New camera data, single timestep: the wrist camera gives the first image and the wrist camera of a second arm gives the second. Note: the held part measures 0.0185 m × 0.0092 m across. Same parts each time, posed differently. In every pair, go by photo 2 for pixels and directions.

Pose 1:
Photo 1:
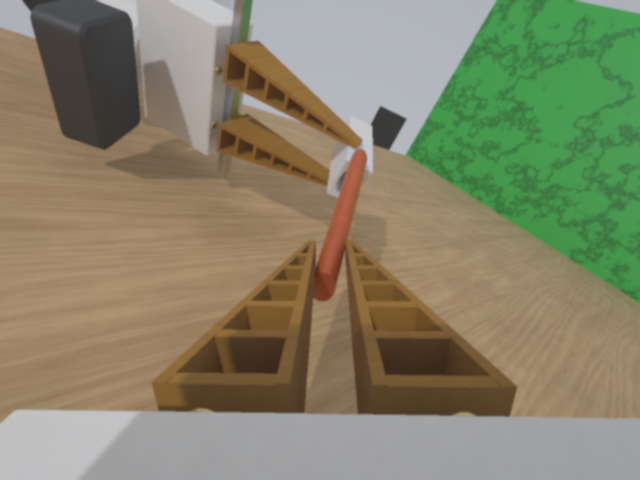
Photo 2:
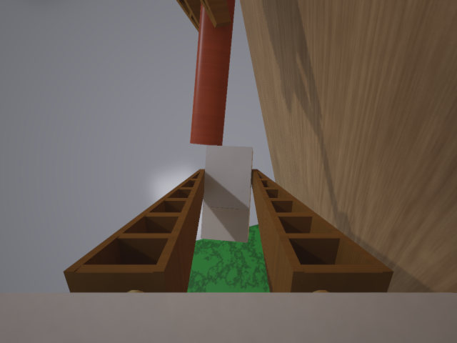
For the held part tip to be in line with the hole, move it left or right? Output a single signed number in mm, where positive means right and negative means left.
+14.2

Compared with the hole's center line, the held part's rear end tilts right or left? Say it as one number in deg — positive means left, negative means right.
-2

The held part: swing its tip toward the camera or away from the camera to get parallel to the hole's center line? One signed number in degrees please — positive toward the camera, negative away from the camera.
+7

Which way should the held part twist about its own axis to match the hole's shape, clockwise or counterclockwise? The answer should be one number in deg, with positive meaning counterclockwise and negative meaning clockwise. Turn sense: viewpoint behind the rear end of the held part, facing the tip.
-16

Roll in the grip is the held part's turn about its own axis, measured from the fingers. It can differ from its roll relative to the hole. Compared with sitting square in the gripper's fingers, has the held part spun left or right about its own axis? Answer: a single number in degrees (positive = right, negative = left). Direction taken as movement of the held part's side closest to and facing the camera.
-10

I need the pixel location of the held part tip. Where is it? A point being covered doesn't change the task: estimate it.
(206, 144)

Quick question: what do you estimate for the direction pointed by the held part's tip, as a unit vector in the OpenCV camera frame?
[-0.09, 0.99, 0.07]

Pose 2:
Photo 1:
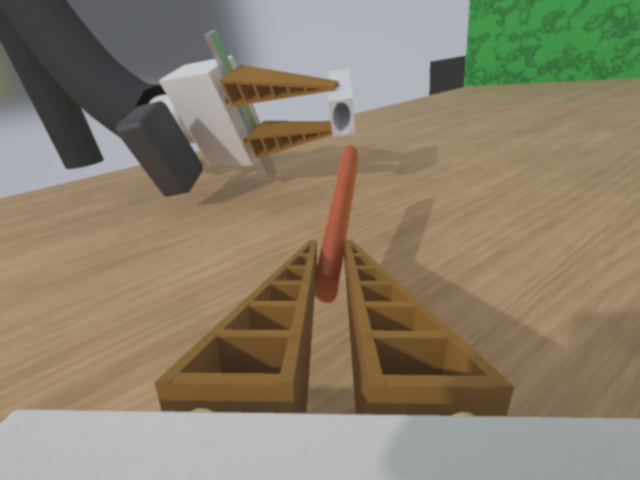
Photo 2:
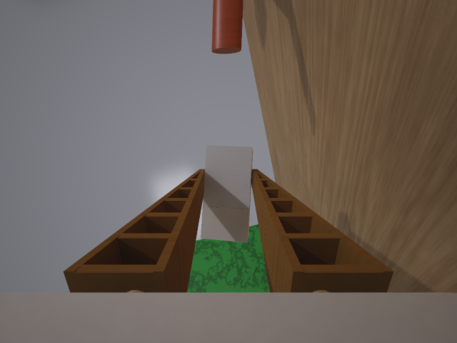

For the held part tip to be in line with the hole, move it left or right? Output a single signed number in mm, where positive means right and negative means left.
+6.0

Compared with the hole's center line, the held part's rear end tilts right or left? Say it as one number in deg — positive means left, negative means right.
+1

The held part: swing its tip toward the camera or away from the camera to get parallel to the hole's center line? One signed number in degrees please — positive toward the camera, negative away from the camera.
+9

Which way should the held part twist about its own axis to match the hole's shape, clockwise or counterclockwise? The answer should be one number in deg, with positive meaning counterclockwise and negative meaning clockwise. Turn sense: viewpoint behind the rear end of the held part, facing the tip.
+7

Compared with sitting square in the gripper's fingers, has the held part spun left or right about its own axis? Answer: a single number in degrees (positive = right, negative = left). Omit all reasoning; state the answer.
0

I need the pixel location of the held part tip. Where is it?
(226, 50)

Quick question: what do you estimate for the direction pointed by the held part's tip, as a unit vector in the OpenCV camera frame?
[-0.03, 0.99, 0.10]

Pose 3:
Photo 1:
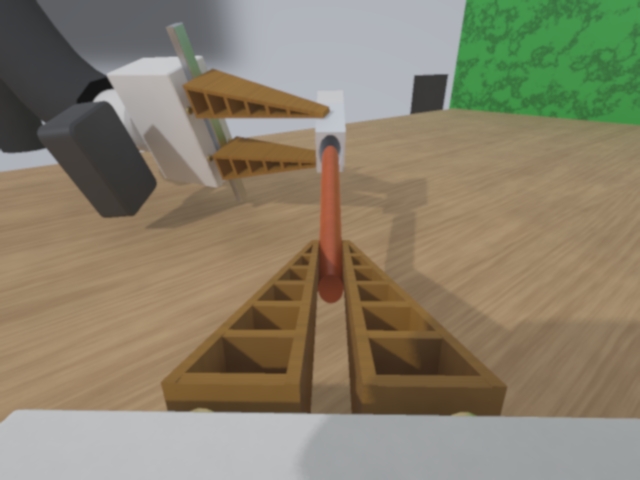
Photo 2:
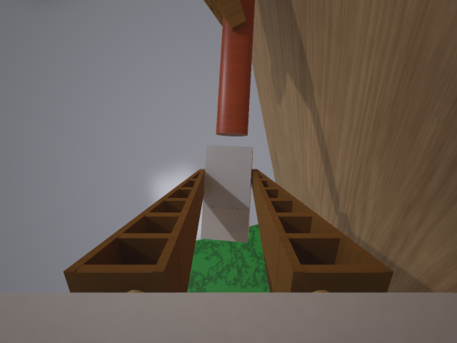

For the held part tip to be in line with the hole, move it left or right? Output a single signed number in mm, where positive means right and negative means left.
0.0

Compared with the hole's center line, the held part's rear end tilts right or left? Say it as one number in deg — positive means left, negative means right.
0

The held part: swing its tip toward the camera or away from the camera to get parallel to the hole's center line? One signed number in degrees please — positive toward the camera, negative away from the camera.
0

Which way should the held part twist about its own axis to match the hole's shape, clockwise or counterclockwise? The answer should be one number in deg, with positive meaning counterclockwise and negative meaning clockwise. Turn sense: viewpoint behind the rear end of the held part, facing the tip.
0

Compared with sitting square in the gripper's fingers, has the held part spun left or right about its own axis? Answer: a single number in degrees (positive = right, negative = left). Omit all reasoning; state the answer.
0

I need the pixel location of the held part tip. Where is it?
(231, 134)

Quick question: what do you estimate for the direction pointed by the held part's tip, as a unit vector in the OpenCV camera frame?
[-0.06, 1.00, -0.05]

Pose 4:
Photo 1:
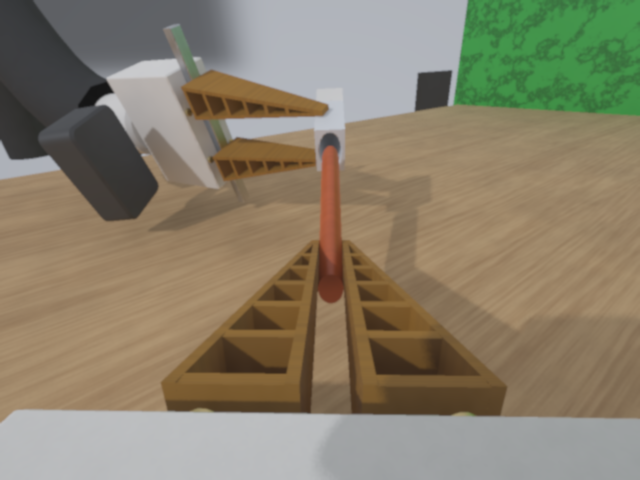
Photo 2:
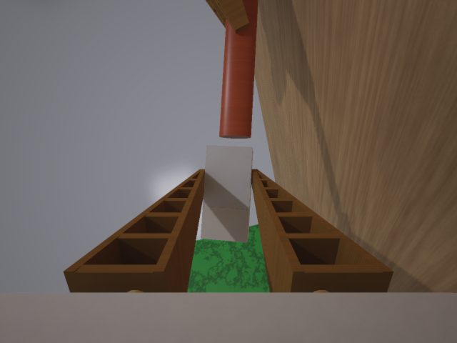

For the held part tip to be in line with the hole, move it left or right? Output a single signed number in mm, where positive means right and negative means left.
-1.9

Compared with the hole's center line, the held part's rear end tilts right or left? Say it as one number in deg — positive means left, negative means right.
0

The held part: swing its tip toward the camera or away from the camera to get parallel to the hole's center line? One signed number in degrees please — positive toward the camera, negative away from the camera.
0

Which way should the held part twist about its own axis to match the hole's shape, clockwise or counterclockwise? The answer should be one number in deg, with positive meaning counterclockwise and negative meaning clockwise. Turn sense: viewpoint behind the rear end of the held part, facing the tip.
+2

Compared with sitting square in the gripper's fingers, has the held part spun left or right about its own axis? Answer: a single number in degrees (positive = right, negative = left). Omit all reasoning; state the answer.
0

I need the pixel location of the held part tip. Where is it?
(234, 137)

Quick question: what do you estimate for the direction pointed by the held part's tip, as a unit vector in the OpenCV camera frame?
[-0.06, 1.00, -0.05]

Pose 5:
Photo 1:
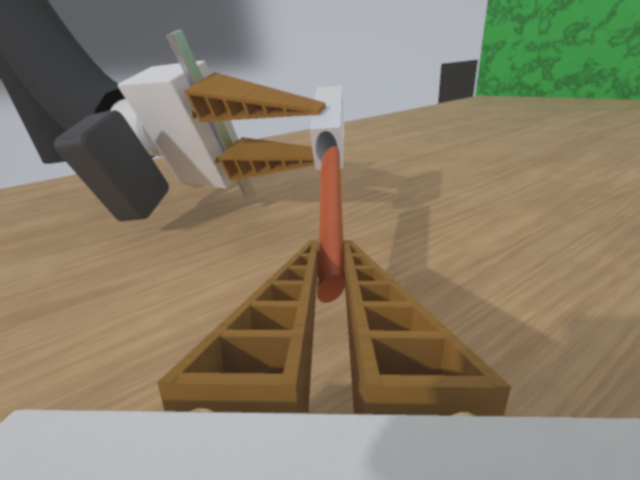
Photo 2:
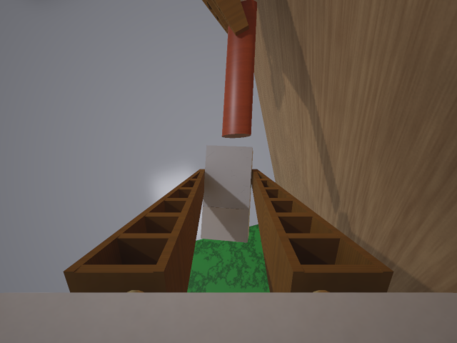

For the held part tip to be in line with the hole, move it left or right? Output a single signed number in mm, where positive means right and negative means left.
-2.6

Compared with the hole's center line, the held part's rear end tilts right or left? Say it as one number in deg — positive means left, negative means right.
0

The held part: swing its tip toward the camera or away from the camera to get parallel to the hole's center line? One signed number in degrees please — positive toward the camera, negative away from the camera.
-3

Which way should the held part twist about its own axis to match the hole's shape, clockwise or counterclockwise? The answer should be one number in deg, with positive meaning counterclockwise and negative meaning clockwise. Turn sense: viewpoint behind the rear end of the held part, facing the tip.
+21

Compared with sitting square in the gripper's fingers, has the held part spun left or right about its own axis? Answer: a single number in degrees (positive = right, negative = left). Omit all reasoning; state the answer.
-16

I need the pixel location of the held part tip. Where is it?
(236, 135)

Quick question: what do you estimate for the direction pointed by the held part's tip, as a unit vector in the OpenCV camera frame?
[-0.06, 0.99, -0.10]

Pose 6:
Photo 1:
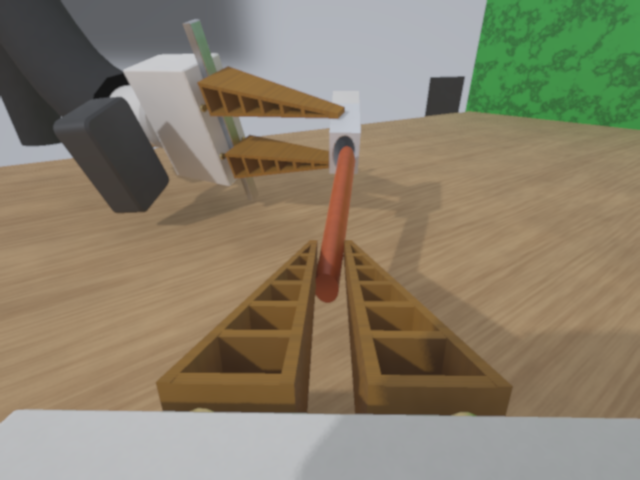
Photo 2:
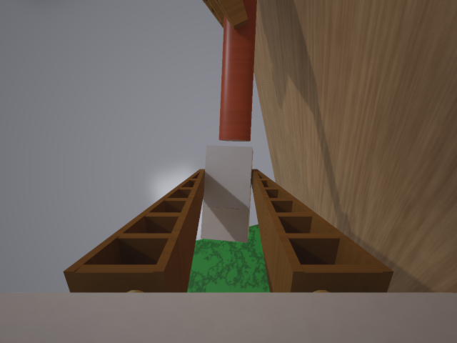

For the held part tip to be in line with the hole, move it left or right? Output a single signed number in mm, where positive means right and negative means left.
-1.8

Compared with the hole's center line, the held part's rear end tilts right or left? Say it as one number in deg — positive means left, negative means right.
+1

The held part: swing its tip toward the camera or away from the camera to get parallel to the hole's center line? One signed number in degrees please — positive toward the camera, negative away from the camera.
+5

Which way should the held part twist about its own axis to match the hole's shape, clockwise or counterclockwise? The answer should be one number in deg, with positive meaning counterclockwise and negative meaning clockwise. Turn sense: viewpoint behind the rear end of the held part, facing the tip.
0

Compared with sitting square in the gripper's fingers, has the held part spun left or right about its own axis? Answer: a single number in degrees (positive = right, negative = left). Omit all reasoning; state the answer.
0

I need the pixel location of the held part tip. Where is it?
(234, 140)

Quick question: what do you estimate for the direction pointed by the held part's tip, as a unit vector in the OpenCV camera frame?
[-0.04, 1.00, 0.03]
